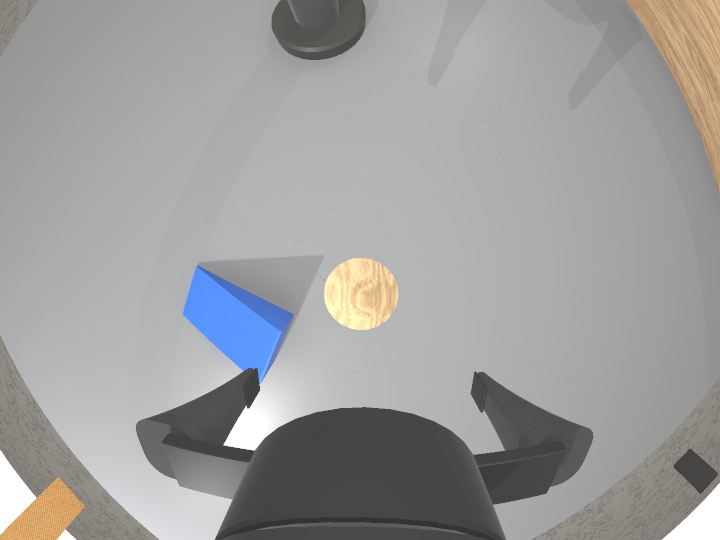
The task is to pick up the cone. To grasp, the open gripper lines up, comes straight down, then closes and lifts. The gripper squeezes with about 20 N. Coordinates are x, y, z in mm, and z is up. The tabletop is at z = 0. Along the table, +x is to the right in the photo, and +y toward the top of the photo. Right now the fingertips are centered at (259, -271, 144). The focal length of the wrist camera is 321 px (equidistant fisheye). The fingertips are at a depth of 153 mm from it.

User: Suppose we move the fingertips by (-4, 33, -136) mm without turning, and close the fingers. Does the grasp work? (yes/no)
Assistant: no

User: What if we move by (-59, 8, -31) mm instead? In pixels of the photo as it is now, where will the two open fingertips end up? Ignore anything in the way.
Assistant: (190, 336) and (359, 347)

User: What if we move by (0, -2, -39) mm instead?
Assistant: (278, 353) and (453, 355)
